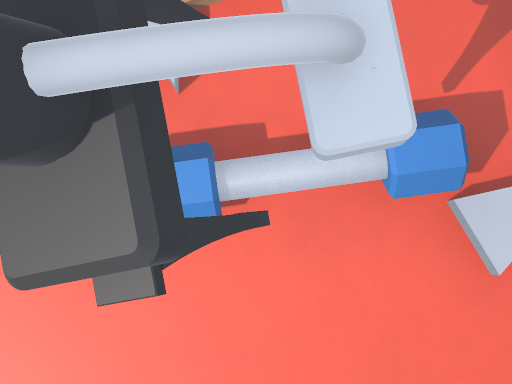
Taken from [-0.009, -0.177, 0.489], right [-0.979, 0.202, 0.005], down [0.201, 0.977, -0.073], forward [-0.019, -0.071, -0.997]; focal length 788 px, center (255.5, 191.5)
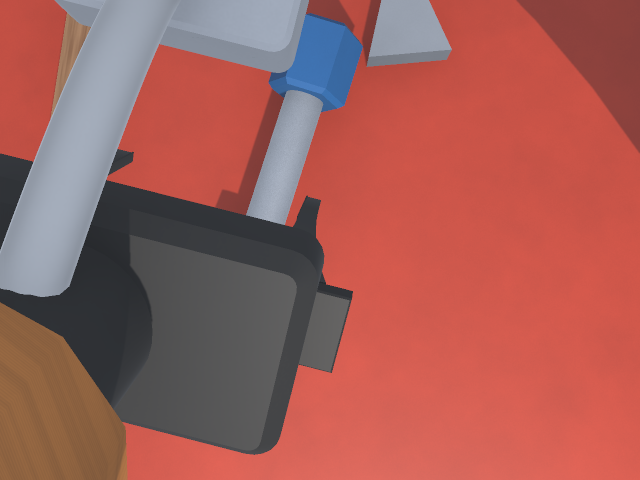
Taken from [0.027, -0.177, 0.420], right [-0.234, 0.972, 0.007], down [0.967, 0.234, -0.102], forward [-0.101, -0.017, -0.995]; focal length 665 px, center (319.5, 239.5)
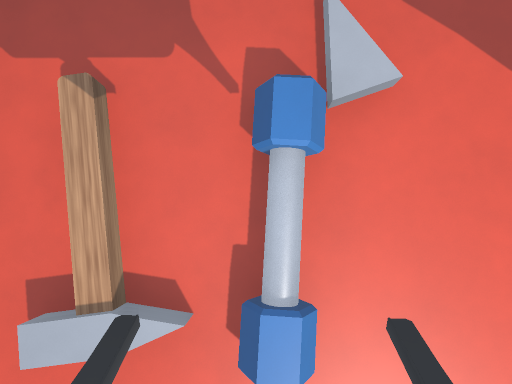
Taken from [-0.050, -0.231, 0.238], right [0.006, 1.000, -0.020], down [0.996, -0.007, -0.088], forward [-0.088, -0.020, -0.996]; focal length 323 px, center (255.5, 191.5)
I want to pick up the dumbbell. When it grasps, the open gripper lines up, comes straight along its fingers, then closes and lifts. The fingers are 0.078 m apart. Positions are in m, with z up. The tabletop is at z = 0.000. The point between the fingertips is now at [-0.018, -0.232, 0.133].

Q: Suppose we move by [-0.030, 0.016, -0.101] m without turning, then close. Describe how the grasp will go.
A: It slips out of the fingers as they lift.

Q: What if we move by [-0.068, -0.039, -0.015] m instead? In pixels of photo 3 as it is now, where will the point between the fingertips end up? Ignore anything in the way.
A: [160, 126]

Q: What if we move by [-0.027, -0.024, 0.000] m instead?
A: [186, 236]

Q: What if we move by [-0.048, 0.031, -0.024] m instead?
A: [337, 179]

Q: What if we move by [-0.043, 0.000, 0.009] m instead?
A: [261, 182]
